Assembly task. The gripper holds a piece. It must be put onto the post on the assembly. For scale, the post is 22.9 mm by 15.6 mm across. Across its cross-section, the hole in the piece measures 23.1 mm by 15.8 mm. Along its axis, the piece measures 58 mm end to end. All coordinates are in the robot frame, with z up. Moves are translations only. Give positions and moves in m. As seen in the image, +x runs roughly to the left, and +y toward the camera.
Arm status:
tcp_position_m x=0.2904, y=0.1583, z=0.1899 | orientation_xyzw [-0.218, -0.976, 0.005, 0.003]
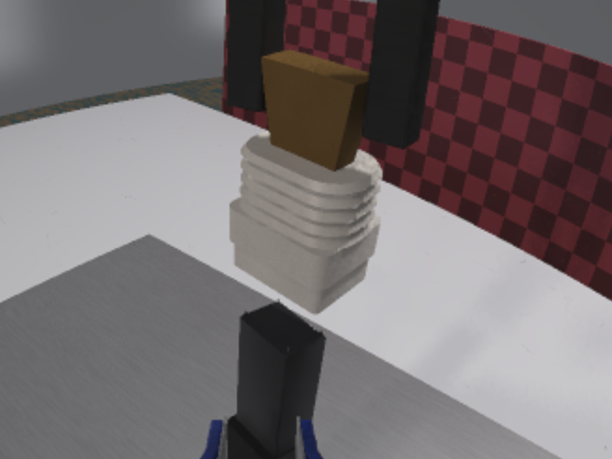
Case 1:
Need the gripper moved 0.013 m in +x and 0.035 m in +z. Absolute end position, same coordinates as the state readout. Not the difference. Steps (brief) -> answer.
Now at x=0.2904, y=0.1583, z=0.1899
Move by x=0.0130, y=0.0000, z=0.0350
x: 0.2904 + 0.0130 = 0.3034
y: 0.1583 + 0.0000 = 0.1583
z: 0.1899 + 0.0350 = 0.2249
Answer: x=0.3034, y=0.1583, z=0.2249
